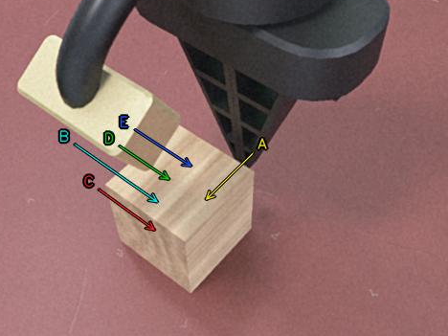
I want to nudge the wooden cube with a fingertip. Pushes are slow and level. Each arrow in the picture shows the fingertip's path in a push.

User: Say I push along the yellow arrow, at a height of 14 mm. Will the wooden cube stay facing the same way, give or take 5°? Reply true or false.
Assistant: true
